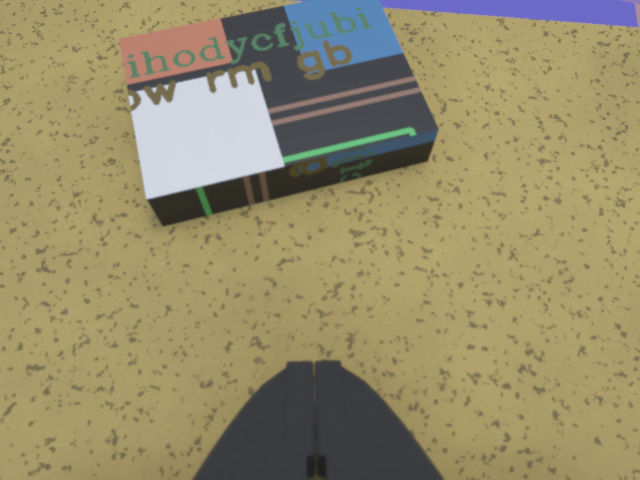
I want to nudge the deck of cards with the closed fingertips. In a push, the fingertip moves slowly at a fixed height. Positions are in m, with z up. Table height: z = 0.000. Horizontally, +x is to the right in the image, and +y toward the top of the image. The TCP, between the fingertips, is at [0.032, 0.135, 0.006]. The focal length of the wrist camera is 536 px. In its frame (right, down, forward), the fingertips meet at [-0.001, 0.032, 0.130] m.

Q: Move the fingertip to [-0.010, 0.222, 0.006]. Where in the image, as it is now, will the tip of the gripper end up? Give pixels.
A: [179, 87]

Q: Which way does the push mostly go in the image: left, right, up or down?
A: up

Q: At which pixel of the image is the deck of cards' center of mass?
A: [273, 100]

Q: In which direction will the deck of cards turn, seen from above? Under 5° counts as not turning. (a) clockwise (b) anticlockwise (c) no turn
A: a
